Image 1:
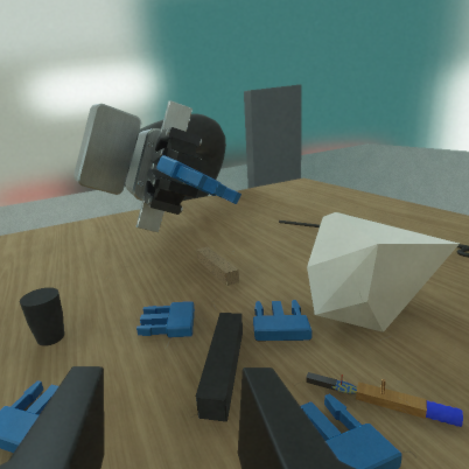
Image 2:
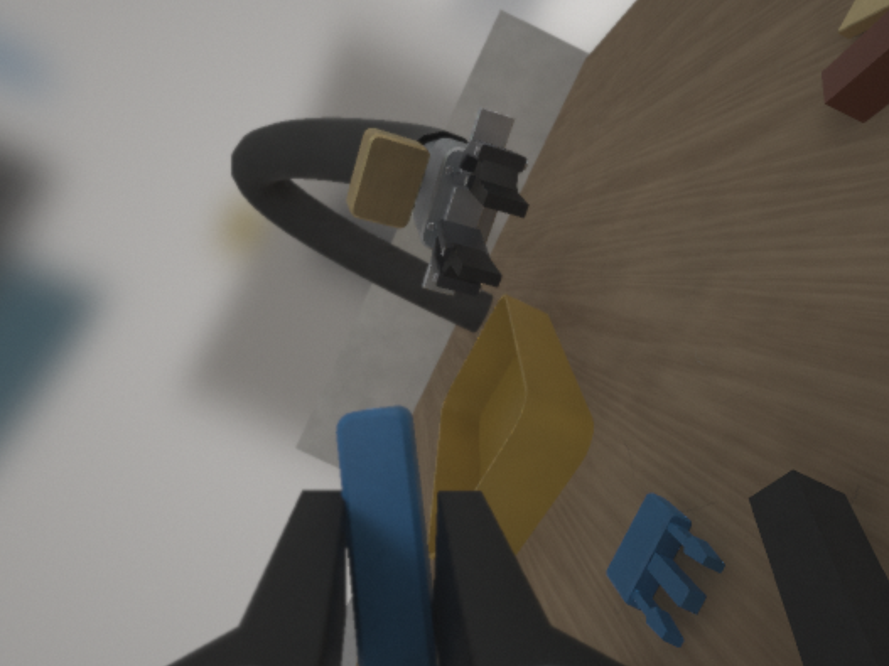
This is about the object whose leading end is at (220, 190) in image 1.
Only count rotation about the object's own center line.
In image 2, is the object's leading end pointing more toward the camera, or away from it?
away

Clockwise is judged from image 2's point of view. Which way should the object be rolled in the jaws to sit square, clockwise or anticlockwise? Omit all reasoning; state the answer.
clockwise
